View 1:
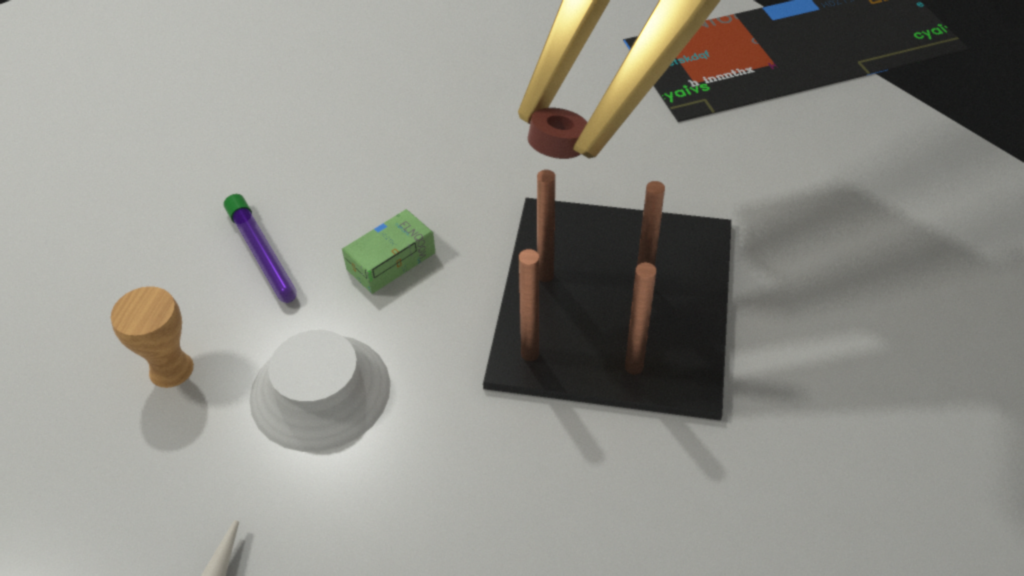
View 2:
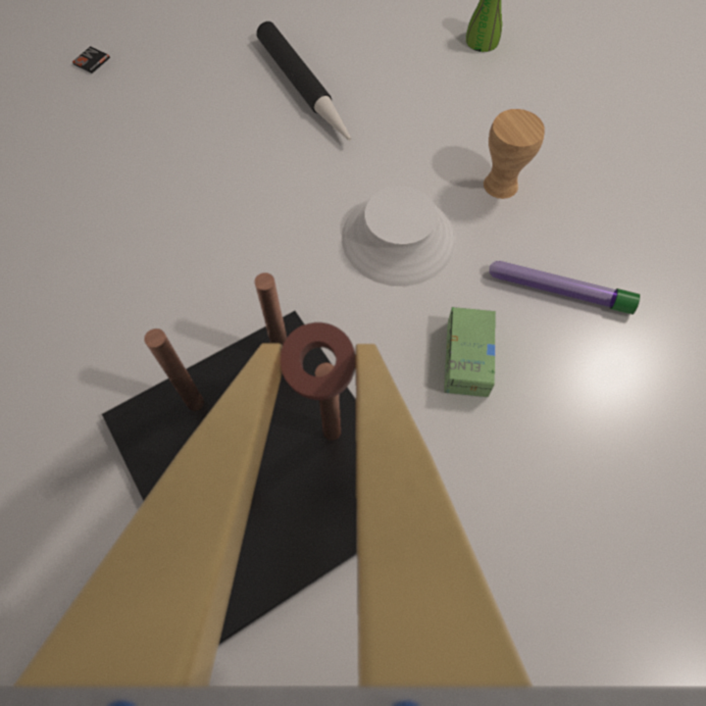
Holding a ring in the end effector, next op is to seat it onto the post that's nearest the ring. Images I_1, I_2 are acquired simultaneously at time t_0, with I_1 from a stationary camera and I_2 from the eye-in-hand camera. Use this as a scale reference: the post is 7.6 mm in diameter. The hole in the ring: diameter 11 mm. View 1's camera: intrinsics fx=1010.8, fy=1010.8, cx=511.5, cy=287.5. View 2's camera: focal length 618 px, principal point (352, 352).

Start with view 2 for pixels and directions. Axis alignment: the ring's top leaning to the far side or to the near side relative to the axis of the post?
near side
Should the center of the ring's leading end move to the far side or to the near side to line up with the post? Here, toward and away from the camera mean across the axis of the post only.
far side
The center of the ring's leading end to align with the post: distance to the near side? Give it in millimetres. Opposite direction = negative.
-3.9
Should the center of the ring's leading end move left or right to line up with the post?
right
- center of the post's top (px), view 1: (546, 175)
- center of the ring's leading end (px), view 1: (555, 143)
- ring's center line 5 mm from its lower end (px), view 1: (558, 132)
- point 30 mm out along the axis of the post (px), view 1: (546, 119)
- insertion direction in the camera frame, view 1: [0.02, 0.64, 0.77]
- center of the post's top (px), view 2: (326, 372)
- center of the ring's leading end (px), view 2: (319, 364)
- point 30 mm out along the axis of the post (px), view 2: (322, 331)
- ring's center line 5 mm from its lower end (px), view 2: (318, 361)
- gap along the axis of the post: 15.7 mm
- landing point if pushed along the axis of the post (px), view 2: (321, 383)
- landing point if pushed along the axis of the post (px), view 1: (555, 172)
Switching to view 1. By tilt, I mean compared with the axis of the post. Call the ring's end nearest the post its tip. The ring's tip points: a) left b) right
a
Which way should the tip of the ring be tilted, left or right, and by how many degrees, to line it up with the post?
Right, 10 degrees
